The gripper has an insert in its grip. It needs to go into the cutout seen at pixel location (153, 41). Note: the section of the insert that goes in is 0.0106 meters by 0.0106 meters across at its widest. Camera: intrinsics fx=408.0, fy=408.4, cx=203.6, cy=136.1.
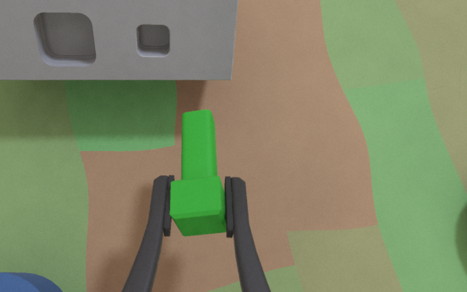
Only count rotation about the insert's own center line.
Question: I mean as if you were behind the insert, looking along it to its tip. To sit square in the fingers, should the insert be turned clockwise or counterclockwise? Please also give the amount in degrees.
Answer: clockwise, 12.4°
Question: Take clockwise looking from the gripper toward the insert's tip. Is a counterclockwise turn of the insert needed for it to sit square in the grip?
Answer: no
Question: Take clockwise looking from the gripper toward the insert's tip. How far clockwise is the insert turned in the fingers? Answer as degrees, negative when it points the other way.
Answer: -12.4
